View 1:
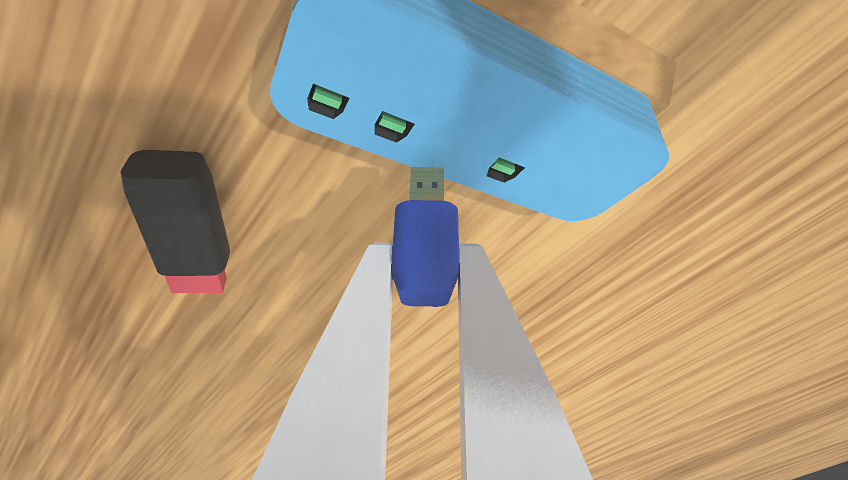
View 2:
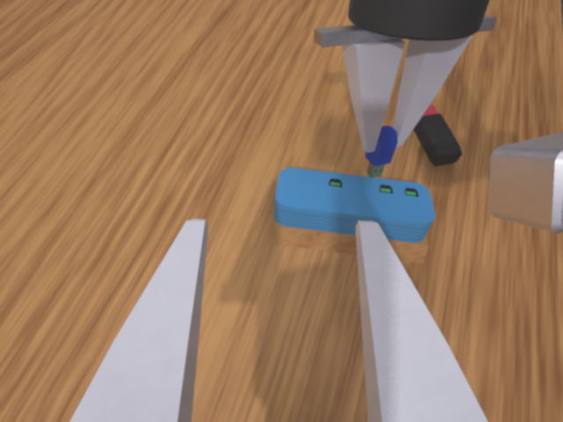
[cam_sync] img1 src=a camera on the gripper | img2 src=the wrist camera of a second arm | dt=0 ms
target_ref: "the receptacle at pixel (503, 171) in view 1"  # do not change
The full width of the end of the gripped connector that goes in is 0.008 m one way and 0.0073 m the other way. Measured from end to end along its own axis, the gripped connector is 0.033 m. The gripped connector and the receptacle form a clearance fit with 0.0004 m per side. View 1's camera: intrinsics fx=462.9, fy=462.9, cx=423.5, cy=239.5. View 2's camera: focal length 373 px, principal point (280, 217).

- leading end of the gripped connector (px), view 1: (427, 176)
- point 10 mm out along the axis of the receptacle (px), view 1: (506, 200)
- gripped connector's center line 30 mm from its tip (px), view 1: (425, 285)
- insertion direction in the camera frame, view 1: [0.01, -0.84, 0.54]
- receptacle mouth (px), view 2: (335, 182)
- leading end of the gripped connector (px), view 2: (373, 174)
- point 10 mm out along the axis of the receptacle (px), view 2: (338, 171)
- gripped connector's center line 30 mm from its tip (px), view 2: (385, 134)
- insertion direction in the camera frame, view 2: [-0.06, 0.68, 0.73]
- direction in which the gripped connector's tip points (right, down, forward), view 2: [-0.07, 0.69, 0.72]
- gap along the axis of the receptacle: 9.7 mm
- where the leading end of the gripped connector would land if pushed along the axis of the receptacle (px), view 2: (369, 185)
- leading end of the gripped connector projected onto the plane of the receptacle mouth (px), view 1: (427, 147)
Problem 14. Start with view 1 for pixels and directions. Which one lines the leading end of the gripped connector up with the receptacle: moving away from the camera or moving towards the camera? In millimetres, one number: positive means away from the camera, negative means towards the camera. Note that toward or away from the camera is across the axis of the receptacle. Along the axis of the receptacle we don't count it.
11.4
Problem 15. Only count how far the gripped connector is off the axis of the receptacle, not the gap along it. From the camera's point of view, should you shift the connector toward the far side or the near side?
The far side
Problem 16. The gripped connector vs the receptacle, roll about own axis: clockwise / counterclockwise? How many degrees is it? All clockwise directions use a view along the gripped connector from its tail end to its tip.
counterclockwise, 27 degrees
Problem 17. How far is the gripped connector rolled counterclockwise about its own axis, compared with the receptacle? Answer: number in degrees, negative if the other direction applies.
27
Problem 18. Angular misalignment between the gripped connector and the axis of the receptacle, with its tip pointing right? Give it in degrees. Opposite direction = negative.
1
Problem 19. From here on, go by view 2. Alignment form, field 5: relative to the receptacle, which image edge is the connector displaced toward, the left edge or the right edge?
Right edge
